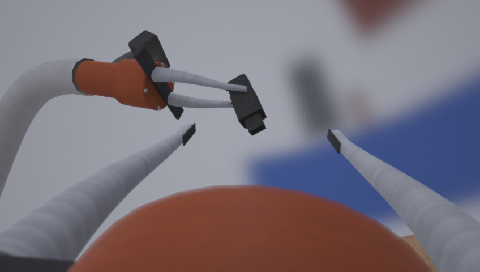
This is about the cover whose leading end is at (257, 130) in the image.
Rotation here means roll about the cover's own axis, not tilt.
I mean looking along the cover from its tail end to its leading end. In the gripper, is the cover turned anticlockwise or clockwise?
Clockwise
